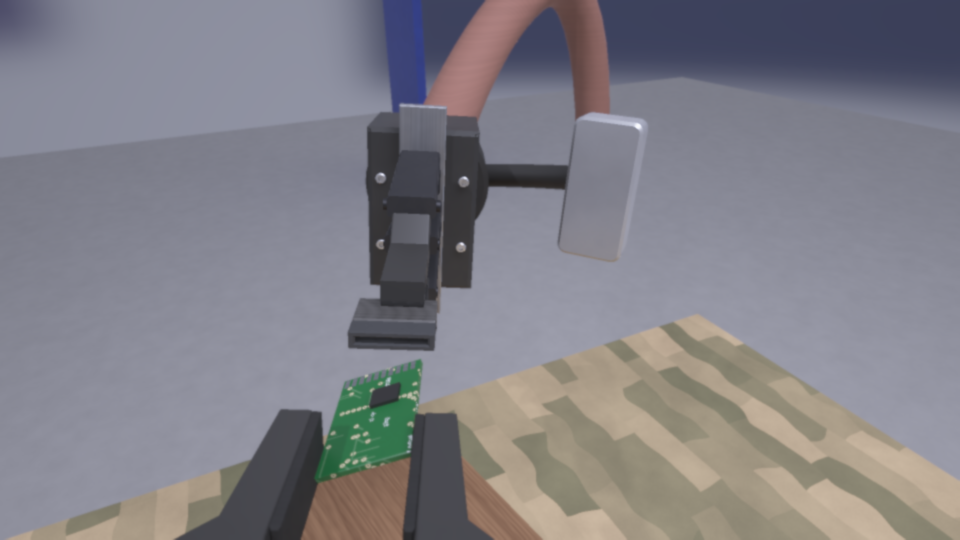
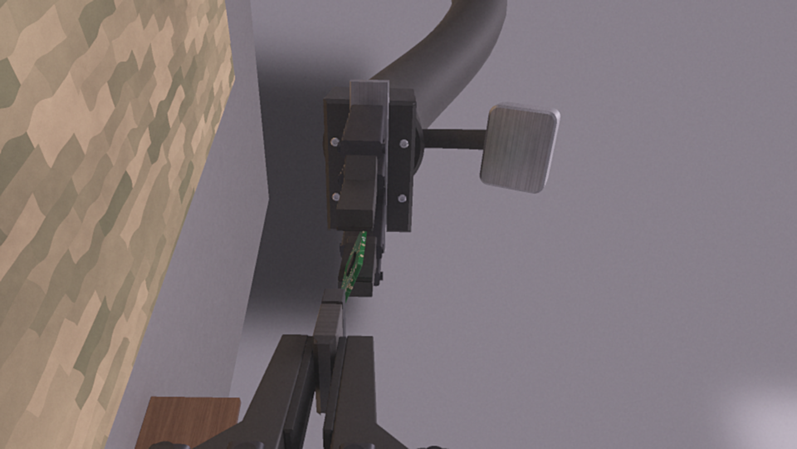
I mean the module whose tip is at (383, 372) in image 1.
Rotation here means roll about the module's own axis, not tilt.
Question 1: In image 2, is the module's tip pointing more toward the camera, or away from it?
Toward
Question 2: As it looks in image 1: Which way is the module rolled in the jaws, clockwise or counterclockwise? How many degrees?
21.0 degrees counterclockwise
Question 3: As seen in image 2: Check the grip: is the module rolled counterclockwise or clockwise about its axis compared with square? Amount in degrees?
21.0 degrees clockwise
